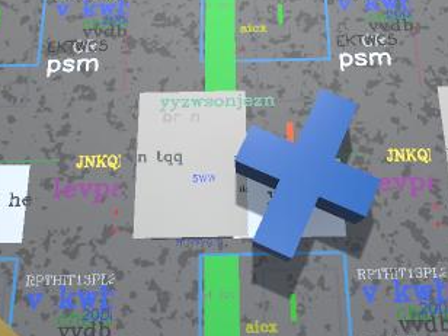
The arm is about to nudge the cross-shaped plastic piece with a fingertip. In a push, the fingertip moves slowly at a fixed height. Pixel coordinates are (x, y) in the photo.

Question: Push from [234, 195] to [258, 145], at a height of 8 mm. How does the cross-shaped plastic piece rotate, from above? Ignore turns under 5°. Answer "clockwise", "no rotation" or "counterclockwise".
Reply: clockwise
